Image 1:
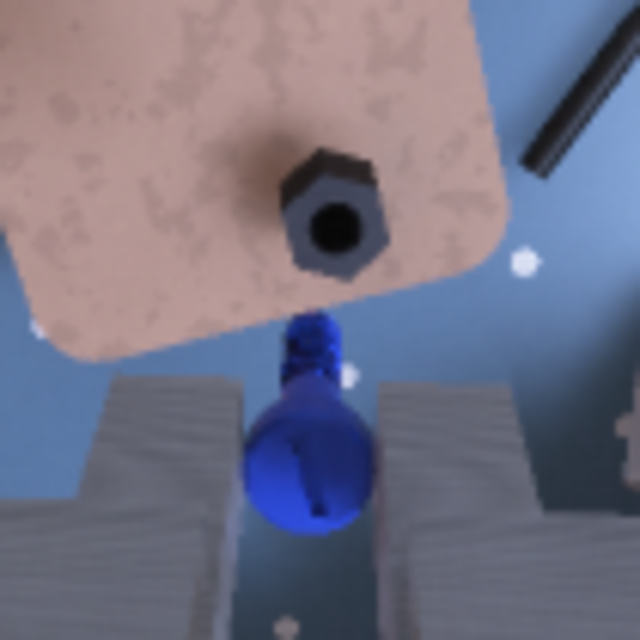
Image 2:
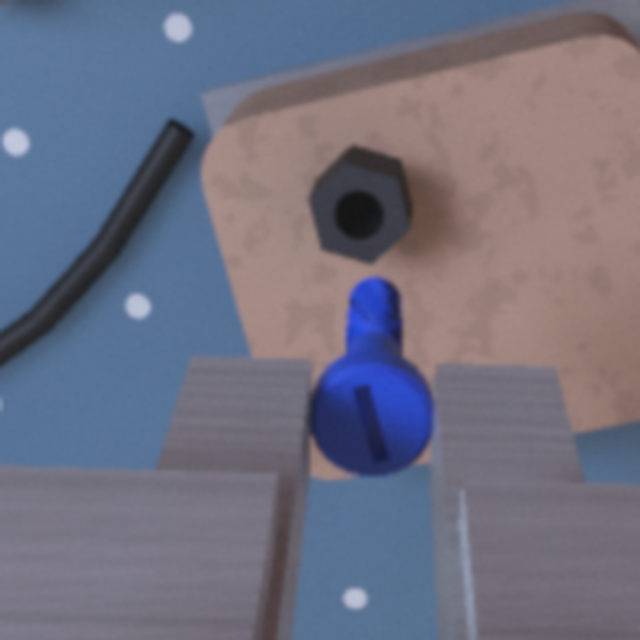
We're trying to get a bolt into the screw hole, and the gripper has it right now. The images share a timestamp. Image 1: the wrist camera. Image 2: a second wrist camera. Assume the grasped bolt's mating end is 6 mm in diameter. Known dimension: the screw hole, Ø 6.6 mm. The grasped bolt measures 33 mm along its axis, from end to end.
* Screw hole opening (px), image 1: (336, 229)
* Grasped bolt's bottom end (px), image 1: (312, 337)
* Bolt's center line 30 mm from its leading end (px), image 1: (309, 461)
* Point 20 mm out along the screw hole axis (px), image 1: (345, 287)
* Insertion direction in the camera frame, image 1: [-0.03, -0.46, 0.89]
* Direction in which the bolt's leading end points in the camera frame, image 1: [0.02, -0.43, 0.90]
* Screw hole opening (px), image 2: (359, 215)
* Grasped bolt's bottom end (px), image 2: (375, 301)
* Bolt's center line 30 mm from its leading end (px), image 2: (372, 411)
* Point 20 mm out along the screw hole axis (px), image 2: (347, 259)
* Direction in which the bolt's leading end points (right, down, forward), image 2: [0.02, -0.43, 0.90]
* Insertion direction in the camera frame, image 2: [0.07, -0.41, 0.91]
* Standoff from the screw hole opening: 34.8 mm
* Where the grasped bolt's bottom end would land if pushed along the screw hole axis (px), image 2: (390, 217)
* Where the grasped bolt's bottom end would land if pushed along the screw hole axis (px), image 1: (301, 227)
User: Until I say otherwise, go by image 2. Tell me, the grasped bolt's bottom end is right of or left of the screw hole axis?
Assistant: Right
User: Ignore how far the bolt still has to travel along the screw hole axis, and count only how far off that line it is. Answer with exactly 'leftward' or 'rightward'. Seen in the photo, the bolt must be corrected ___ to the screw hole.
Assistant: leftward
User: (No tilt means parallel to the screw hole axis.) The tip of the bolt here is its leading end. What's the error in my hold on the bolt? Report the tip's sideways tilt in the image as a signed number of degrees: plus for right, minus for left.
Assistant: -3.1°
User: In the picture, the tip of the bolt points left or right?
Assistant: left
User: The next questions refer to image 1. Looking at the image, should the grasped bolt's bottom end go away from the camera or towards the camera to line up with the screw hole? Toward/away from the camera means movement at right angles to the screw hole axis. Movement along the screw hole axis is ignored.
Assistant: Away
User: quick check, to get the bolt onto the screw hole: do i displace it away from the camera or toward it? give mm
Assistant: away from the camera, 0.8 mm
